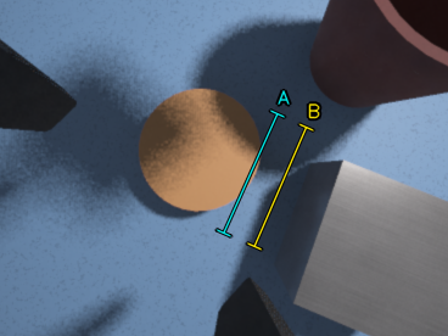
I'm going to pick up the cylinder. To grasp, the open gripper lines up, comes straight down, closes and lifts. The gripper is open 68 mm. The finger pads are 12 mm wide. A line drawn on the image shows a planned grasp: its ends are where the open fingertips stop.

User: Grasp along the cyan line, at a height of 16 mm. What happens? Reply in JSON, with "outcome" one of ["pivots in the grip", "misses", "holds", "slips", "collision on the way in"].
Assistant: {"outcome": "slips"}
